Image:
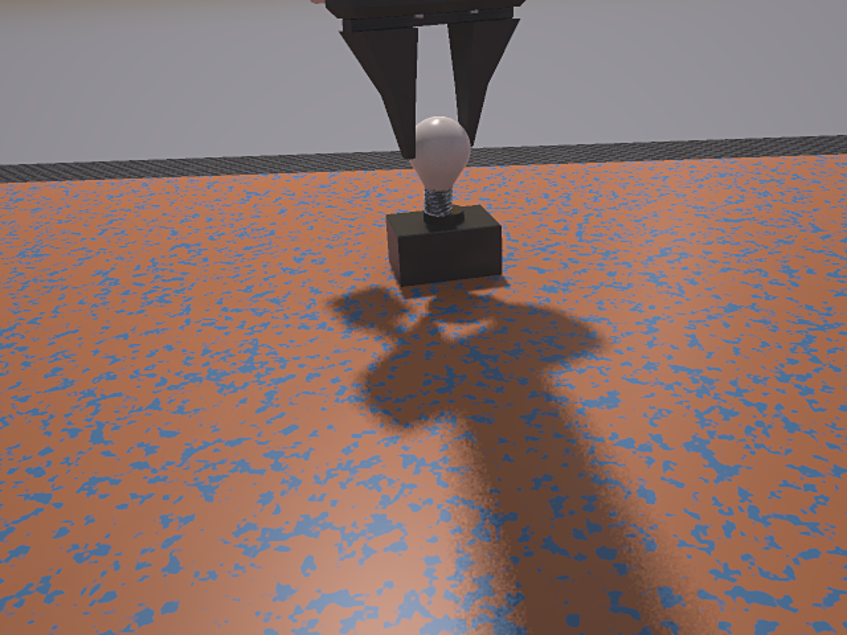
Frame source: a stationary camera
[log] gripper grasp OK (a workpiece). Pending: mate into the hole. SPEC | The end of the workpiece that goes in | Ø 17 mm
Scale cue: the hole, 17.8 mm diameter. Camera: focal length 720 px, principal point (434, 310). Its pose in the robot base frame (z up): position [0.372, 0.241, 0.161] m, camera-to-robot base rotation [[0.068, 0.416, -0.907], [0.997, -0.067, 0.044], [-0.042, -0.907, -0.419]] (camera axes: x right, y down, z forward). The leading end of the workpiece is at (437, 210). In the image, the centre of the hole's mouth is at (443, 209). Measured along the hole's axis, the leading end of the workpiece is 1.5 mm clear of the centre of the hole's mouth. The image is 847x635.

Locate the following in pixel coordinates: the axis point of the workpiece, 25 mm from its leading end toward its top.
(438, 170)
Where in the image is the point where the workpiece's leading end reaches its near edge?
(437, 217)
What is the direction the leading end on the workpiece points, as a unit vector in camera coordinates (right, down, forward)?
[-0.01, 0.82, 0.57]
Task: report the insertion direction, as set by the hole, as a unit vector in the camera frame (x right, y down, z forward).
[0.04, 0.91, 0.42]
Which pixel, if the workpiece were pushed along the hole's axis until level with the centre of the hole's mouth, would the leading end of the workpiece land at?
(437, 213)
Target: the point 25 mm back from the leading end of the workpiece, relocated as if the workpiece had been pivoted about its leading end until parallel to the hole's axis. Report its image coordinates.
(436, 168)
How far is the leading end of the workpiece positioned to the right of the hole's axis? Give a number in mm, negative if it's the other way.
-3.4
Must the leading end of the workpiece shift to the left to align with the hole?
no
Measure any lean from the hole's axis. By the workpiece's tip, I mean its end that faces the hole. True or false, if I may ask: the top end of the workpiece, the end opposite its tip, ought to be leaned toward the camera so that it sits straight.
False
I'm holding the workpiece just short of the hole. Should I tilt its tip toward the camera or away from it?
Toward the camera.
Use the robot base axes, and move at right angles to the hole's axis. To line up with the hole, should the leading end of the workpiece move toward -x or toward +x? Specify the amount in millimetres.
Unclear from this view: probably between 10.0 mm -x and 1.0 mm +x. A closer look or another angle would help.
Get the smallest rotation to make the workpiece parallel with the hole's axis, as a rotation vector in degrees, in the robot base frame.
[3, -10, 0]
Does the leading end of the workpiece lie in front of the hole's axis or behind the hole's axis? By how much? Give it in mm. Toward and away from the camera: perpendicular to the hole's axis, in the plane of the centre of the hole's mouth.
Hard to tell from this view: somewhere between 14.0 mm in front and 2.0 mm in front. I'd look again from closer, or from another side.
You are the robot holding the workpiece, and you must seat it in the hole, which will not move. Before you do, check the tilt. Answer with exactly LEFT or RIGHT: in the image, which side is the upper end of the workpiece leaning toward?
RIGHT
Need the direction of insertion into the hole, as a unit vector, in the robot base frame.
[0.00, 0.00, -1.00]
